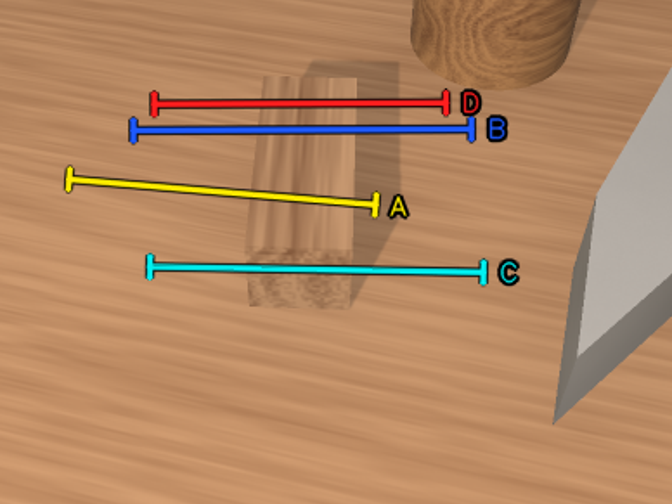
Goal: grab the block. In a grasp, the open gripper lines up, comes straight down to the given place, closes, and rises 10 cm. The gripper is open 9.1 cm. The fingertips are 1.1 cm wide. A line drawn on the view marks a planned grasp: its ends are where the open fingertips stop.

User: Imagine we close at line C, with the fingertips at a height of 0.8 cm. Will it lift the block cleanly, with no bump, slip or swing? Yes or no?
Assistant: Yes
